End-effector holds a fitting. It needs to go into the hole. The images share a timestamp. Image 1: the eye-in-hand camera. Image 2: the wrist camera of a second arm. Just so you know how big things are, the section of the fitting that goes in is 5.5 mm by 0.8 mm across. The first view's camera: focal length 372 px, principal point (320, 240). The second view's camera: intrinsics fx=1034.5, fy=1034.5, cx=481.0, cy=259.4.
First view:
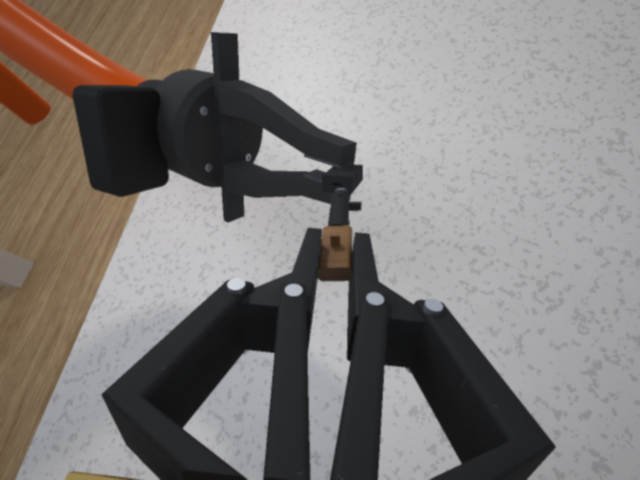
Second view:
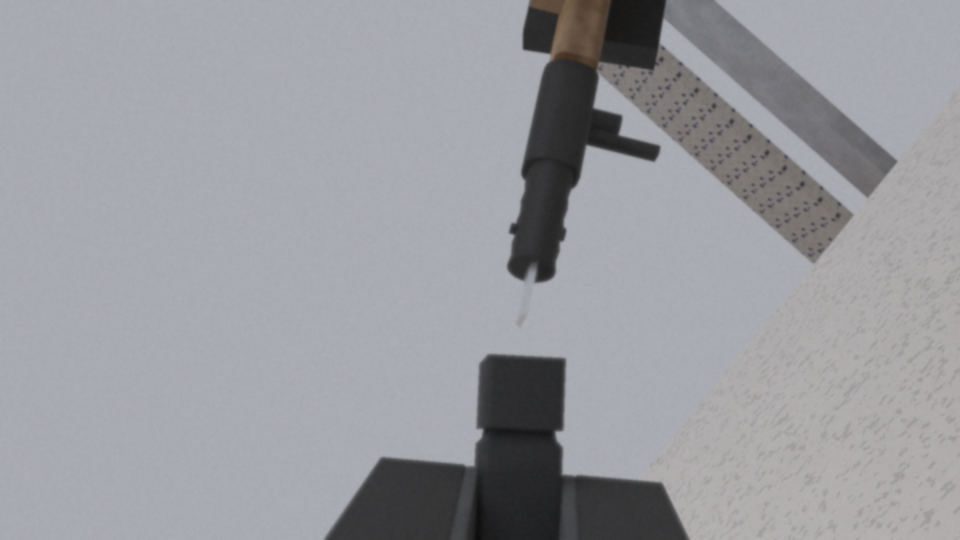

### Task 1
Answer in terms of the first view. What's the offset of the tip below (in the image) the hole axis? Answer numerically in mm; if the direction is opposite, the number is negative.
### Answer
0.1
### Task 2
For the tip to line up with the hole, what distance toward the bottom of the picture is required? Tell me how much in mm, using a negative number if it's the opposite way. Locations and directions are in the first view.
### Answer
-0.1
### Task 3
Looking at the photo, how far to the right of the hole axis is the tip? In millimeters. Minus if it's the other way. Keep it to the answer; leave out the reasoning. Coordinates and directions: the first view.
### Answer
3.4
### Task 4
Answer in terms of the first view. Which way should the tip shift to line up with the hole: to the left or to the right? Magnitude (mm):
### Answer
Left, 3.4 mm
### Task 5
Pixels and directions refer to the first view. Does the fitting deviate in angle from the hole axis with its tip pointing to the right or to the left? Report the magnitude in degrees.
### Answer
Left, 13.5 degrees
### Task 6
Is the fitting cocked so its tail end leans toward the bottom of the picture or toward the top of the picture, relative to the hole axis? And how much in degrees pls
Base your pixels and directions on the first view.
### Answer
Down, 9.6 degrees
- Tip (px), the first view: (341, 188)
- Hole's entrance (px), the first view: (337, 184)
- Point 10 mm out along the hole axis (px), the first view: (330, 191)
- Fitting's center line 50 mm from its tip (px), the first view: (335, 257)
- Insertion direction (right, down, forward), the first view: [0.32, -0.42, 0.85]
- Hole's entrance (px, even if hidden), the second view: (520, 361)
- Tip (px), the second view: (520, 320)
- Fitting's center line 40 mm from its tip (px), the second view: (576, 46)
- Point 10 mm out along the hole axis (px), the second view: (523, 274)
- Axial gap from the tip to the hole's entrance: 5.1 mm
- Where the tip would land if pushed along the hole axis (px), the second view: (519, 363)
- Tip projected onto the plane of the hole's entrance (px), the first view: (344, 185)
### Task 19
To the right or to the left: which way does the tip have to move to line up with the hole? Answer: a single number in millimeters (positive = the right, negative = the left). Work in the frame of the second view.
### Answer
0.1
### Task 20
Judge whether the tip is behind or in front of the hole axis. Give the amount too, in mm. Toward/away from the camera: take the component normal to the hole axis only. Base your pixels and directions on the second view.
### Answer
Behind, 3.4 mm
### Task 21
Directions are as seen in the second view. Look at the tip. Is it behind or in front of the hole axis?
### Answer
Behind
